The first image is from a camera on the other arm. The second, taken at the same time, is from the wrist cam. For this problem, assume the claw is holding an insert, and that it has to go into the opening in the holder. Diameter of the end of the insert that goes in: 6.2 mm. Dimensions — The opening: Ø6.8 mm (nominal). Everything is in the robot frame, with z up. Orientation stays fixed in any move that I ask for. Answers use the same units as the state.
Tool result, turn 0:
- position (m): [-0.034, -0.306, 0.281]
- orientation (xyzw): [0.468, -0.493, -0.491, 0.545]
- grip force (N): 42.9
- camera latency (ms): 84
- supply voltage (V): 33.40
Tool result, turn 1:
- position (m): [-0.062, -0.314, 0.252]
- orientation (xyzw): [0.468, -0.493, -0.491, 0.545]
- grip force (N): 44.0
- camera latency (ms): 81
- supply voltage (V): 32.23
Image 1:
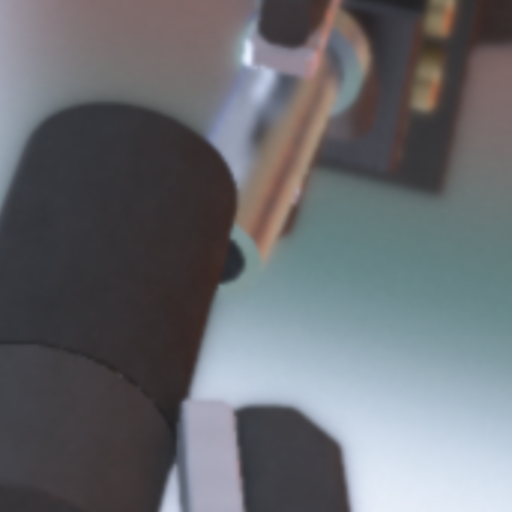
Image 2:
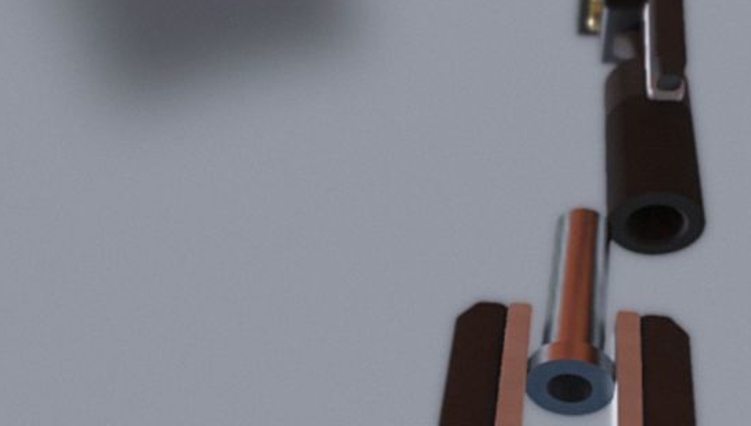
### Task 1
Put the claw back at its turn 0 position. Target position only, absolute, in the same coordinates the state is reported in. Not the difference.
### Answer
[-0.034, -0.306, 0.281]
